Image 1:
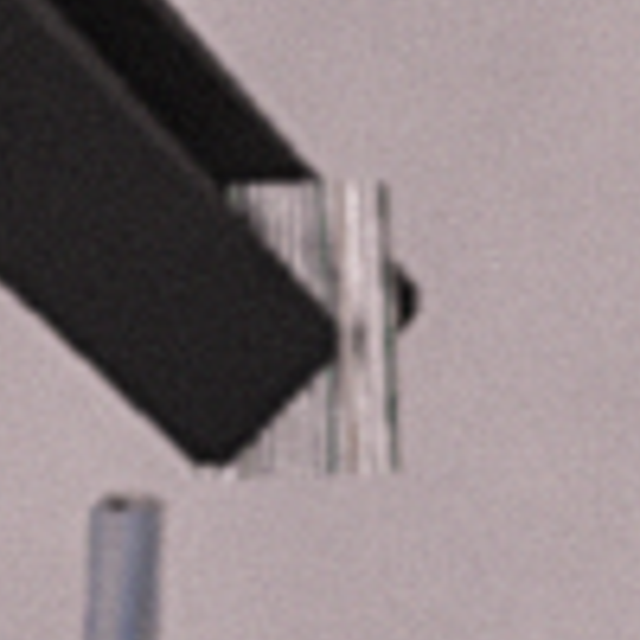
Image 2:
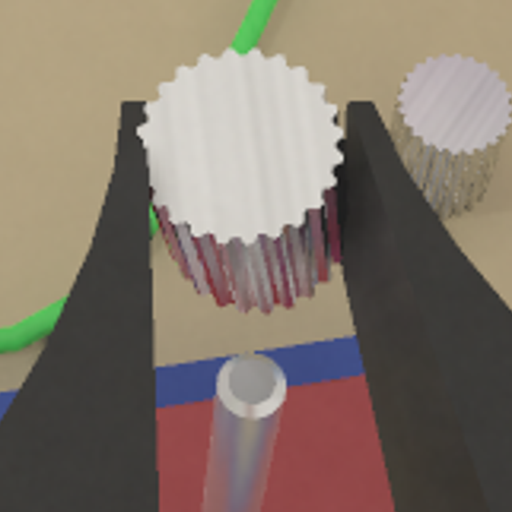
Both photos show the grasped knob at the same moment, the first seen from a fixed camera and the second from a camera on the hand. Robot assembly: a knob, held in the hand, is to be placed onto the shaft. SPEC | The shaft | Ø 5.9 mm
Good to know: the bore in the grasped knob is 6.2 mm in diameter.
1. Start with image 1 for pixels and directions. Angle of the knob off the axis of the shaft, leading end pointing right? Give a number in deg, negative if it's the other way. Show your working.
Leading end at (295, 474)
20 mm back along its center line: (282, 205)
If it were straight, that would be at (307, 210)
The difference has a component of 24.6 px left
At about 13.55 px/mm, that's 24.6 / 13.55 = 1.8 mm
Its upper end leans asin(1.8 / 20) = 5° that way, so its leading end points right
=> +5
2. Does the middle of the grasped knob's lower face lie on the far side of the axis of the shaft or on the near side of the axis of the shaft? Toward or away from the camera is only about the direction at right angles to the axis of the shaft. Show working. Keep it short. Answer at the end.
Image 1: leading end at (295, 474), shaft at (128, 491)
Image 2: leading end at (257, 224), shaft at (252, 381)
Let g be the gap along the axis, d the offset away from image 1's camera, and s the offset to the right in image 1
s ≈ 12.3 mm
In image 1 it looks 1.9 mm out along the axis: 0.98 g + 0.2 d = 1.9
In image 2 it looks -1.7 mm across the axis (right is positive): -0.87 d - 0.49 s = -1.7
Solving: g = 3.0 mm, d = -5.0 mm
=> Near side
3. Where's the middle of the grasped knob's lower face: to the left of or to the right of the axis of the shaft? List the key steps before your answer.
Leading end at (295, 474), shaft at (128, 491)
Gap along the axis ≈ 3.0 mm
Pushed straight on, it lands at (293, 513)
Its miss has a component of 165.9 px right
Scale that way ≈ 13.45 px/mm
Offset = 165.9 / 13.45 = 12.3 mm
=> Right
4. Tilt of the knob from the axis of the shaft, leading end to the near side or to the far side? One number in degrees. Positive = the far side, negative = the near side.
-10
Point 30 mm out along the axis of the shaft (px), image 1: (144, 96)
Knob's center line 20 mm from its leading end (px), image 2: (240, 150)
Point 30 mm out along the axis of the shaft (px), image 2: (276, 234)
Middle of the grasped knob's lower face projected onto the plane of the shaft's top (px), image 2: (255, 239)
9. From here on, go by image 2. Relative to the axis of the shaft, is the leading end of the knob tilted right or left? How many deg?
Right, 6 deg
